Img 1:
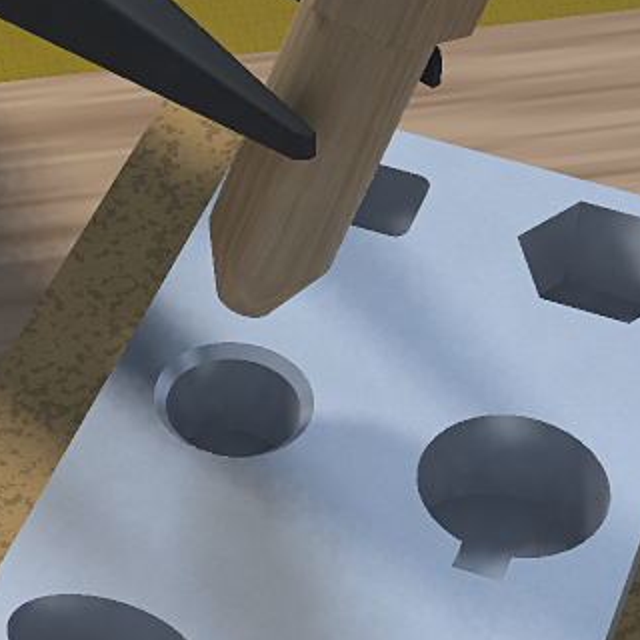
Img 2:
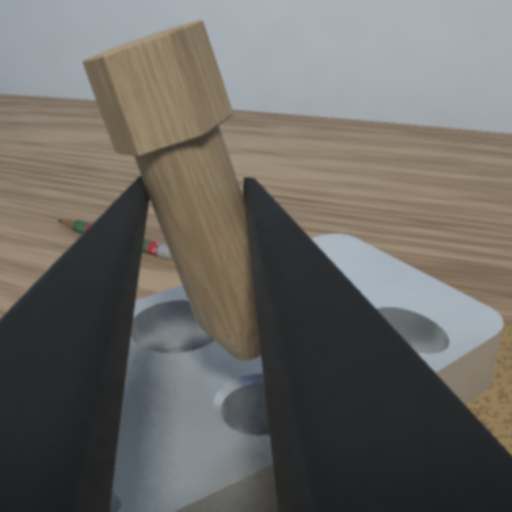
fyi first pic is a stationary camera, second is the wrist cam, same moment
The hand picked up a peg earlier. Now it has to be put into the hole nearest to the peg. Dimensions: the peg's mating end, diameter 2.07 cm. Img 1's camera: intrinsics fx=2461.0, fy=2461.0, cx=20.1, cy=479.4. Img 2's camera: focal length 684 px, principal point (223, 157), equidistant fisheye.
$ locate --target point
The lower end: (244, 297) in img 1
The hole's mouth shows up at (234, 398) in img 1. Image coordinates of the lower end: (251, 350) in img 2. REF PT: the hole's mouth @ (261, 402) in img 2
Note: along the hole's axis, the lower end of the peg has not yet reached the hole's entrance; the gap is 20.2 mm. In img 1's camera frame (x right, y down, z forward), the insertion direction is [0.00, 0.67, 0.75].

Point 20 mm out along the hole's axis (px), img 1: (241, 312)
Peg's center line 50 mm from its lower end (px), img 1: (357, 46)
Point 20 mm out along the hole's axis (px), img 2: (260, 345)
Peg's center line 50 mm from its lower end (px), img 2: (187, 171)
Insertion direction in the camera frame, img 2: [0.05, 0.94, 0.34]
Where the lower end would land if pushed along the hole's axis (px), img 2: (253, 408)
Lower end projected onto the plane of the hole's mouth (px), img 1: (237, 384)
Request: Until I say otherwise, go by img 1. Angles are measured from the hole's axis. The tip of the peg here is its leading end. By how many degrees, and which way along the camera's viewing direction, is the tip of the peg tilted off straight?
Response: 6° toward the camera
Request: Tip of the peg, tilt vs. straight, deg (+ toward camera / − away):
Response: 6°
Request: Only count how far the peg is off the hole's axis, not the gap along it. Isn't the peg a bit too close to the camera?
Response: No
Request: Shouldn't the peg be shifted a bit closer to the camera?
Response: Yes
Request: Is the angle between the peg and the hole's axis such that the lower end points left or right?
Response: Left
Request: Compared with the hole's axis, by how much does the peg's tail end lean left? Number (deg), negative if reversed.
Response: -15
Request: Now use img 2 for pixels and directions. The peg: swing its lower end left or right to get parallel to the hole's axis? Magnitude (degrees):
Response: Left, 15°
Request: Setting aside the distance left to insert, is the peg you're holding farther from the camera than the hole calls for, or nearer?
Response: Nearer
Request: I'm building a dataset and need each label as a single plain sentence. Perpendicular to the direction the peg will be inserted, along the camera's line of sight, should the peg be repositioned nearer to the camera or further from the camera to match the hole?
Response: It should be repositioned further from the camera.
